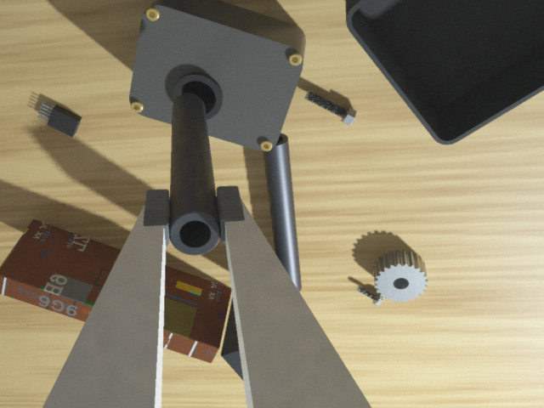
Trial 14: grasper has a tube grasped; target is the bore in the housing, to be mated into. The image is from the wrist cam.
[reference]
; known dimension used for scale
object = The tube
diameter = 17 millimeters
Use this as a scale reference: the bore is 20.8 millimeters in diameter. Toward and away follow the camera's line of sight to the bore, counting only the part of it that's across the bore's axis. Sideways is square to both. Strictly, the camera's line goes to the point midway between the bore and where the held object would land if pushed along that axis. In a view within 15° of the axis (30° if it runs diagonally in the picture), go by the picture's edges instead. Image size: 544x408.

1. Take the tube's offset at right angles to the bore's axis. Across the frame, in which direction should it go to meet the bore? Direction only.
right

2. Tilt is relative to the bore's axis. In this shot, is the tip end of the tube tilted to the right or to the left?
It's tilted to the left.

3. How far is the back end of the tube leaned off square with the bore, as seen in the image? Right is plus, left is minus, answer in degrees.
8°

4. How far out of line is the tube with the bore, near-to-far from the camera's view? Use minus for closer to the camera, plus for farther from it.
-4 mm

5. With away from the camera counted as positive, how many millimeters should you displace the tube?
4 mm

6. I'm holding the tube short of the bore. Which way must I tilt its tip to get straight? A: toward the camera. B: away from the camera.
A

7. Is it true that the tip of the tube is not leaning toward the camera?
Yes

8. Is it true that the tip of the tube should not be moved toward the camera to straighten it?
No
